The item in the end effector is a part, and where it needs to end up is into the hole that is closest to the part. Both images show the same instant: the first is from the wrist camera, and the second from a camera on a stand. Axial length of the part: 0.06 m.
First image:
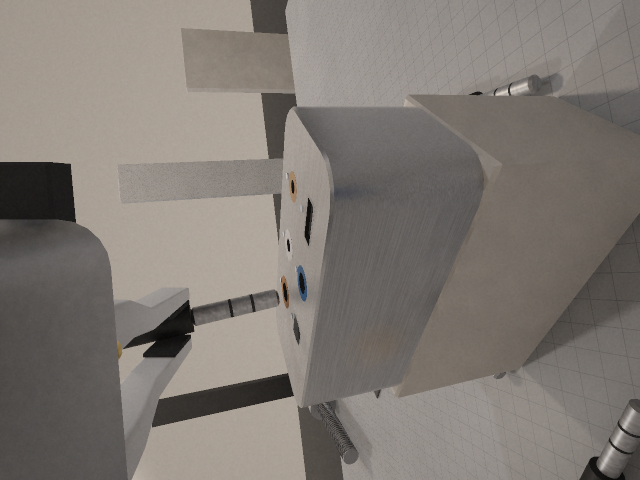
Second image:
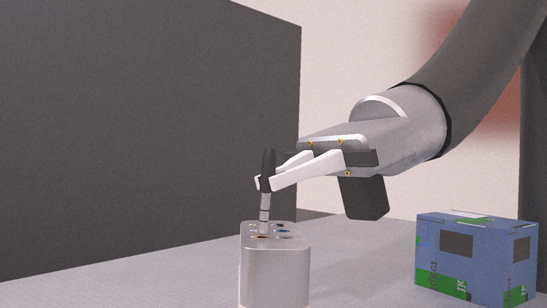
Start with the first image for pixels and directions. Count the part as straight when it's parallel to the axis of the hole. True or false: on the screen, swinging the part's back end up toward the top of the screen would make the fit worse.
False
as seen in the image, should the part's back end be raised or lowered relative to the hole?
it should be raised.
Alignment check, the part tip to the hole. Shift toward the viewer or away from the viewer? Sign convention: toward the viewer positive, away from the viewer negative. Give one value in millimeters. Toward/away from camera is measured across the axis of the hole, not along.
+1
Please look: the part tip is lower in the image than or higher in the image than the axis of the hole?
Lower
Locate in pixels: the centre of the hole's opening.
(285, 292)
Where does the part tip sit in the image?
(278, 297)
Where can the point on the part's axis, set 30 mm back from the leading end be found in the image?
(191, 317)
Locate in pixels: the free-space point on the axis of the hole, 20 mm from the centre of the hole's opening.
(228, 300)
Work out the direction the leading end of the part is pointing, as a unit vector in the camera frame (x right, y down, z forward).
[0.94, -0.18, 0.29]
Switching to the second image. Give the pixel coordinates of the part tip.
(262, 233)
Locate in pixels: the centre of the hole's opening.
(261, 237)
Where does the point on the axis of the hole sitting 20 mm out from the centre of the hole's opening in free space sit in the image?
(262, 208)
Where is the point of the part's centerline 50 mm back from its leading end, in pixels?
(269, 162)
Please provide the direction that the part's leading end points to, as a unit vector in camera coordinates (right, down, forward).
[-0.10, 0.99, 0.08]
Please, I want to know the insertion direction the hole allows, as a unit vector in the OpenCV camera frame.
[-0.03, 1.00, 0.03]
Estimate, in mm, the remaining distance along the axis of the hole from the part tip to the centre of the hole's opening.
3 mm
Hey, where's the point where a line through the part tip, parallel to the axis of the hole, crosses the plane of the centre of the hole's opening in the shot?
(262, 237)
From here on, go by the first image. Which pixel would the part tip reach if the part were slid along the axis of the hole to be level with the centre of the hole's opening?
(285, 296)
